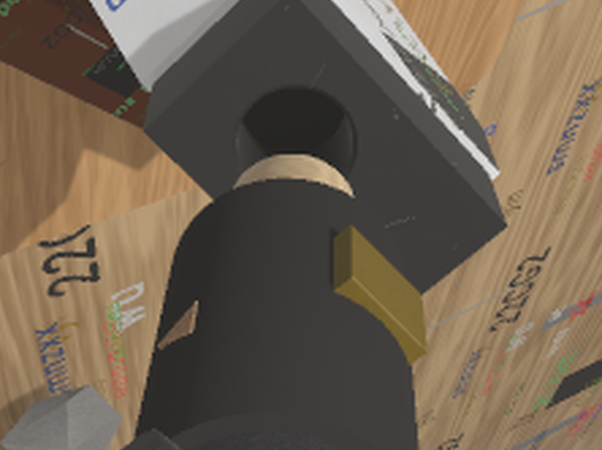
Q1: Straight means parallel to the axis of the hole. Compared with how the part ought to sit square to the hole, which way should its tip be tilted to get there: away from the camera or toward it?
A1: Away from the camera

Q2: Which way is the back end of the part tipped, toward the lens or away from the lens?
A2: Away from the lens

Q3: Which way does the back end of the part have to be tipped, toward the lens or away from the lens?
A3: Toward the lens

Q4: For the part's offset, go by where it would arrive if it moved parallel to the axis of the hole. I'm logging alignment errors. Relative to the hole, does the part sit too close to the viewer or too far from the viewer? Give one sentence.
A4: It sits too close to the viewer.

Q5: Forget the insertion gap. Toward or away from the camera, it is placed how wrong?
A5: Too much toward the camera

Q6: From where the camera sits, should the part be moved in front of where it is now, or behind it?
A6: behind

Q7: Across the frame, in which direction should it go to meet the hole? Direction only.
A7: right

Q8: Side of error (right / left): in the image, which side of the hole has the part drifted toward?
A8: Left

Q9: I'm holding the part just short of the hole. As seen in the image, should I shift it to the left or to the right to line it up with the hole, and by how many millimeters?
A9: To the right, 0.7 mm

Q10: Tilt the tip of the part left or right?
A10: Left
